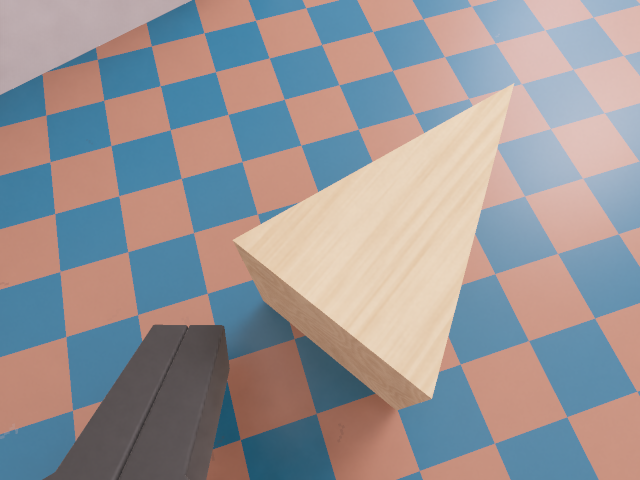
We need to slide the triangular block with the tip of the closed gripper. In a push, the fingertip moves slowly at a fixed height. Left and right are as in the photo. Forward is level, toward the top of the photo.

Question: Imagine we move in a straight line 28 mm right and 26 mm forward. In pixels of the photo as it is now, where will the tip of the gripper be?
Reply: (316, 241)

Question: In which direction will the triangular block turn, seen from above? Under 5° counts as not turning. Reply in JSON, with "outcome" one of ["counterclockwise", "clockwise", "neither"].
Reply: {"outcome": "clockwise"}
